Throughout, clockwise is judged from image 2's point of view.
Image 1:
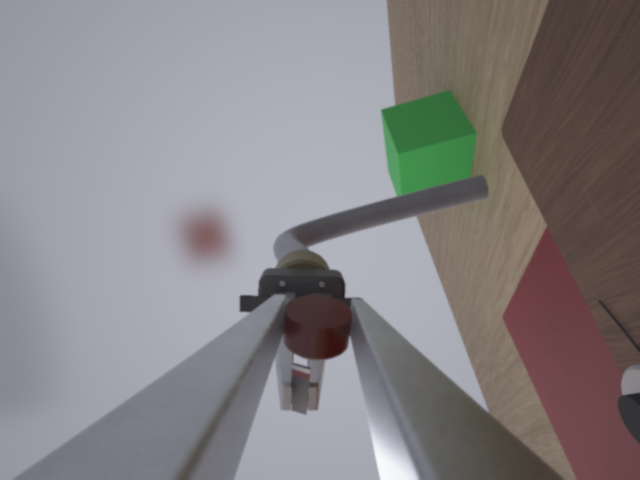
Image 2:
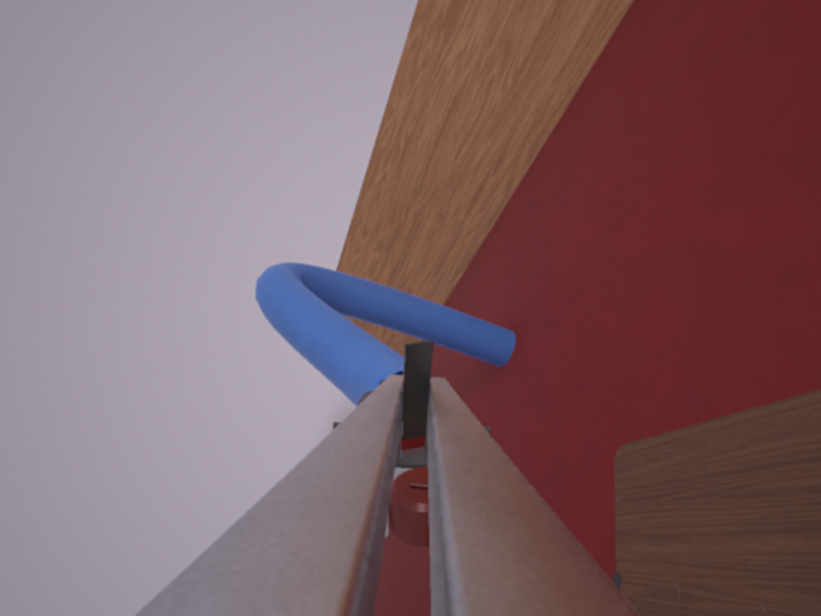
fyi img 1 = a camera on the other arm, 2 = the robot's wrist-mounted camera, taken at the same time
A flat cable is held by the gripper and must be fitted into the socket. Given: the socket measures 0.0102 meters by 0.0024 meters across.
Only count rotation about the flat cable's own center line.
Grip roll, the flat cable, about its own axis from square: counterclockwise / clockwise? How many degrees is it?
Counterclockwise, 17°
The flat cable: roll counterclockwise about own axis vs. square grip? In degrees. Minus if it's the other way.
17
